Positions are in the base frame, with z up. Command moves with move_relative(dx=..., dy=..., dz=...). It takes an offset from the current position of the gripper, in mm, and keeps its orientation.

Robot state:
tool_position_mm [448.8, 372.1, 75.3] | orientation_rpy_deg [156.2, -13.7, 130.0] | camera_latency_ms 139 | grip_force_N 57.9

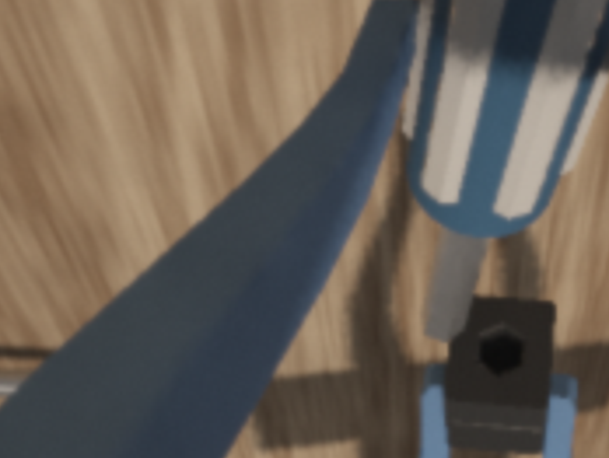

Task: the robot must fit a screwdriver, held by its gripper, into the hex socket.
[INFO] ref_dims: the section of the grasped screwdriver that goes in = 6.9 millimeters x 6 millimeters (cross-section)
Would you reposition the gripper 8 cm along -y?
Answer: move_relative(dx=0.0, dy=-80.0, dz=0.0)
